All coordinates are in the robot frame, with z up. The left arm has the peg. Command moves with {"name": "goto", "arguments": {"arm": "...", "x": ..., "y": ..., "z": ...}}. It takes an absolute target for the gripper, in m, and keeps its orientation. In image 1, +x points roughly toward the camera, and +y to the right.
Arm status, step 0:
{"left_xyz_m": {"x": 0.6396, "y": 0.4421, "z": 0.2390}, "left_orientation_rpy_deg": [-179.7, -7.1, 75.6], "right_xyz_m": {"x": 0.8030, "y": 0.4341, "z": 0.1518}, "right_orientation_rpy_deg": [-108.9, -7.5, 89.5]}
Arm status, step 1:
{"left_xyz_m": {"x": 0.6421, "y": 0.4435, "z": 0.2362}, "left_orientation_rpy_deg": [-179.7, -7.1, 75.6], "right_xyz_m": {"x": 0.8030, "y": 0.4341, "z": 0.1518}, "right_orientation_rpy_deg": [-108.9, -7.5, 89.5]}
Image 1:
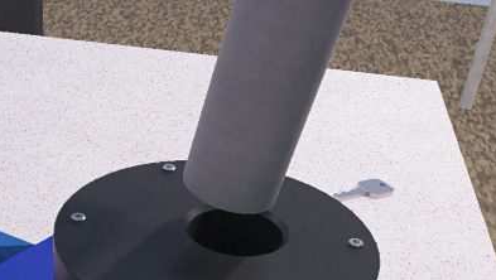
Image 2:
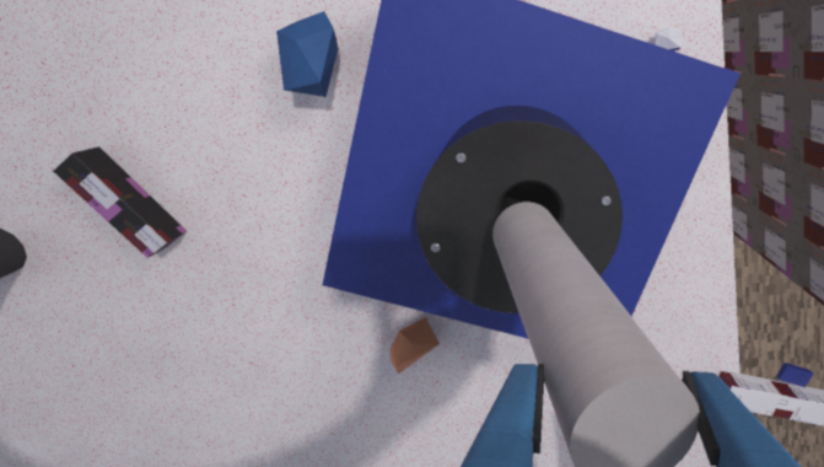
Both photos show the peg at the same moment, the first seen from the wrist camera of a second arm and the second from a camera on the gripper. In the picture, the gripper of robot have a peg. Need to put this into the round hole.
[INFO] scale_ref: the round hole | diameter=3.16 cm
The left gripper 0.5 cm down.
{"name": "goto", "arguments": {"arm": "left", "x": 0.6421, "y": 0.4435, "z": 0.2312}}
